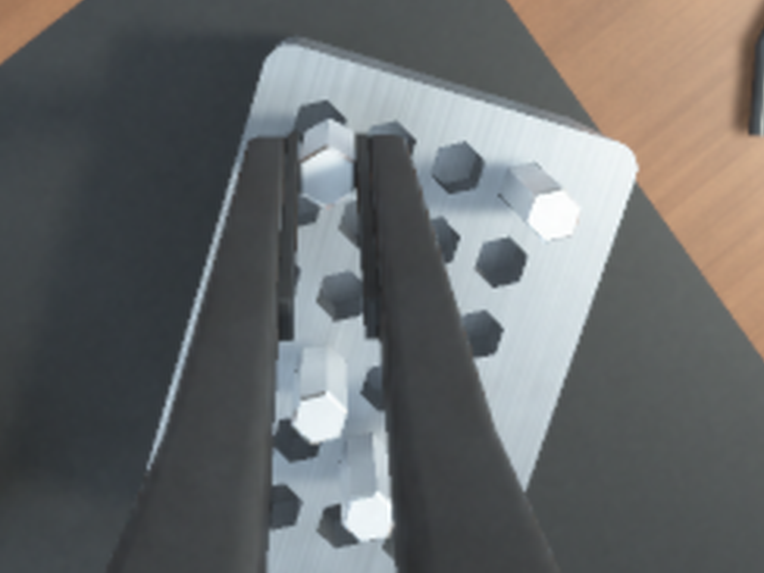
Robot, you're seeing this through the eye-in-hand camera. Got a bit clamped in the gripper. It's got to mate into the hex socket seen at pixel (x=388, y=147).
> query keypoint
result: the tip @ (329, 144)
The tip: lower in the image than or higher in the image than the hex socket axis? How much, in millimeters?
higher, 1 mm

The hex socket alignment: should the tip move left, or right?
right

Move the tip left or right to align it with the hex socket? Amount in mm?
right, 10 mm

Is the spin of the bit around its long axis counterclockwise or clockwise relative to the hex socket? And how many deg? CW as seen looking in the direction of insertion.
counterclockwise, 17.2°

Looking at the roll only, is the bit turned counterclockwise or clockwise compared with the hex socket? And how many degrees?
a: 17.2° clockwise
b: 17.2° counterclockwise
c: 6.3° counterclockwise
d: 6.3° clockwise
b

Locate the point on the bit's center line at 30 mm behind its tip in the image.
(327, 174)

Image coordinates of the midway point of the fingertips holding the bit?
(327, 150)

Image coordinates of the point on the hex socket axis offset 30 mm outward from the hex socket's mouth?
(400, 177)

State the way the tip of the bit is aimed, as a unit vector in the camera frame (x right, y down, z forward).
[0.00, -0.17, 0.99]

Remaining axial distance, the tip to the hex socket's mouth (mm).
Unclear from nearly end-on: probably 0 to 10 mm. A look from the side would settle it.

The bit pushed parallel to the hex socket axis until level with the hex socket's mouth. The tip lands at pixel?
(329, 143)

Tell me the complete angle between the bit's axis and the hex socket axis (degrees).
0.6°
